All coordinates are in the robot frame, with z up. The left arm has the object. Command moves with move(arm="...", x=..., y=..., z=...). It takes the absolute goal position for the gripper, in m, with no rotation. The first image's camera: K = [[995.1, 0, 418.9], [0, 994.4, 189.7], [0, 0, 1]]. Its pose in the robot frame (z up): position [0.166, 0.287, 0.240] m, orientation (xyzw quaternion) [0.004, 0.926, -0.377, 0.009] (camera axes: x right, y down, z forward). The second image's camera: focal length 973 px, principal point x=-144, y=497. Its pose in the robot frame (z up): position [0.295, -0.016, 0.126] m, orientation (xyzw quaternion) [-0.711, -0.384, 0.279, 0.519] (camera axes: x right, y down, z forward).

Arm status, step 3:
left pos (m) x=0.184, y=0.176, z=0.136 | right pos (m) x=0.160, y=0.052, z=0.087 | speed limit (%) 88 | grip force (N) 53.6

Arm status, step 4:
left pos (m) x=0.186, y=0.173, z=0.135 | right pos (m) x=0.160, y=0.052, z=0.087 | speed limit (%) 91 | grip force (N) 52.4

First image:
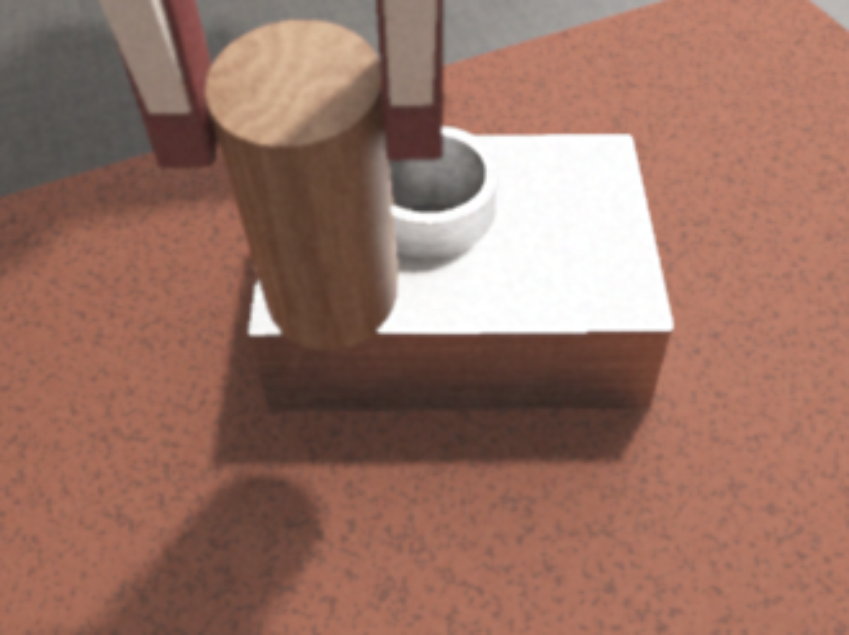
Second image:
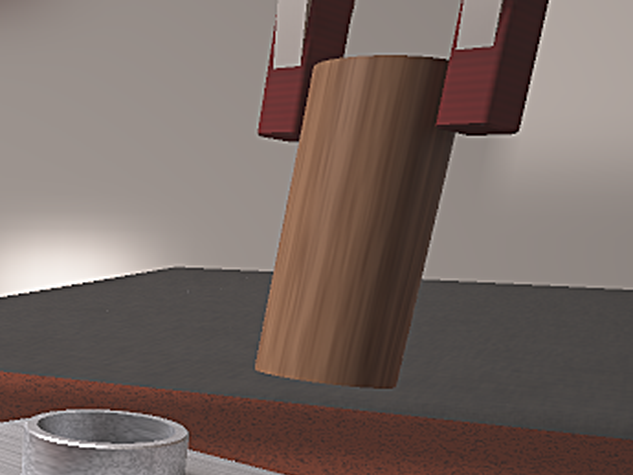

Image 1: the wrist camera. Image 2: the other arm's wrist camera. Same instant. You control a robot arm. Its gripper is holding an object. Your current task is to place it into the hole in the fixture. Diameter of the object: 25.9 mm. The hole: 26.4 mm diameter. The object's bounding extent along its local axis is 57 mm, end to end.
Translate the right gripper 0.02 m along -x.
move(arm="right", x=0.140, y=0.052, z=0.087)

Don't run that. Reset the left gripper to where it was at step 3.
move(arm="left", x=0.184, y=0.176, z=0.136)
